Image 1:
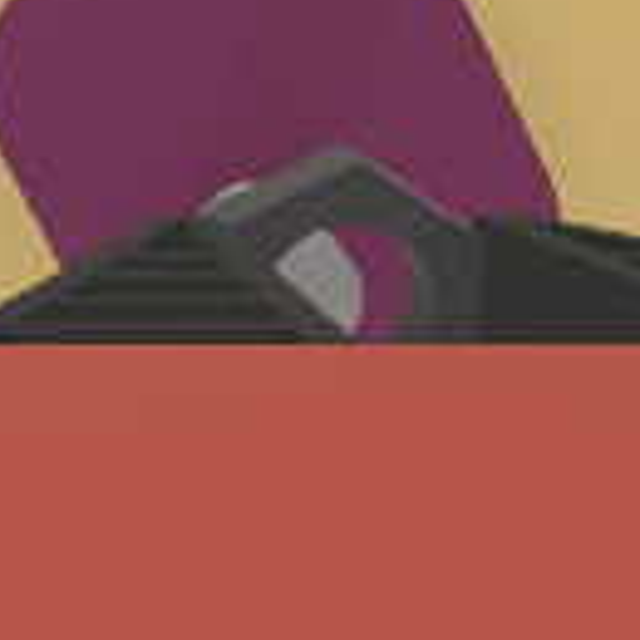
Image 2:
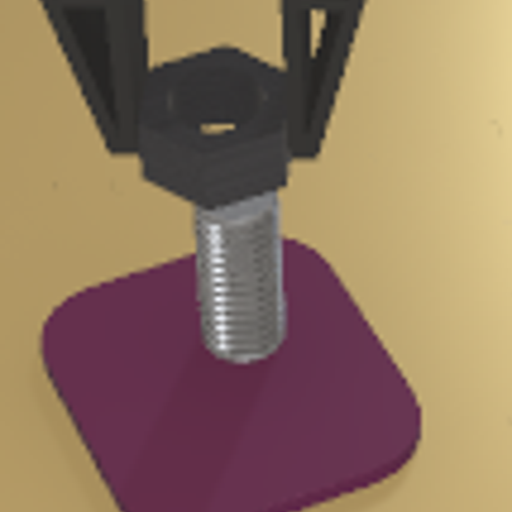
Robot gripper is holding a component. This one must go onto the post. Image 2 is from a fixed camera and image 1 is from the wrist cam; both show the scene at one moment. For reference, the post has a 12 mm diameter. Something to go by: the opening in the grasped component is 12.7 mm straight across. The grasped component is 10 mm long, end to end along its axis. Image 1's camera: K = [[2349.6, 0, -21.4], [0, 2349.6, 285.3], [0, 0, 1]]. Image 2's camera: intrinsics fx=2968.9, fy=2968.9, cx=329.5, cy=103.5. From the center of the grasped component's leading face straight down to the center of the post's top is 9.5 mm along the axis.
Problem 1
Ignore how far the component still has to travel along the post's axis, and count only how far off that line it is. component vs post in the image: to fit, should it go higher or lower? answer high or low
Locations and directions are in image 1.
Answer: low
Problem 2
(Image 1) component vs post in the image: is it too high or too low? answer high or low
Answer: high
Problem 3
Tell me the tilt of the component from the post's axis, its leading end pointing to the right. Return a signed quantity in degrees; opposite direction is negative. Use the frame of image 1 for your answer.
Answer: 0
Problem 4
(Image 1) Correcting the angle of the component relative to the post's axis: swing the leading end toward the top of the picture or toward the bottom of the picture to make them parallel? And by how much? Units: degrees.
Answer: 0°
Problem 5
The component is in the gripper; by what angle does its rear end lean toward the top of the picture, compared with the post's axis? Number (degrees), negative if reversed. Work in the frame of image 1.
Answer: 0
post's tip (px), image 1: (292, 301)
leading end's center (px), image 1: (328, 283)
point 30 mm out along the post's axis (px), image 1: (350, 387)
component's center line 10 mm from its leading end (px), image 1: (348, 309)
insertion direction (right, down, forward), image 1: [0.00, -0.19, 0.98]
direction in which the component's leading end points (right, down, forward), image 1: [0.00, -0.19, 0.98]
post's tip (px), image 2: (235, 191)
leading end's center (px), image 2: (219, 156)
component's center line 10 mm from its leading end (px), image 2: (216, 99)
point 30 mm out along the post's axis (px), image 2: (225, 22)
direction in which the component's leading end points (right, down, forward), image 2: [0.02, 0.75, 0.66]
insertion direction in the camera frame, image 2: [0.02, 0.75, 0.66]
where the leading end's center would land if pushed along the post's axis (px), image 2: (222, 208)
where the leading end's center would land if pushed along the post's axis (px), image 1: (310, 261)
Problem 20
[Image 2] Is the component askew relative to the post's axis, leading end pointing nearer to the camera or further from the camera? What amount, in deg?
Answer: 0°
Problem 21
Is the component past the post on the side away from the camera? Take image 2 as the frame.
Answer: No
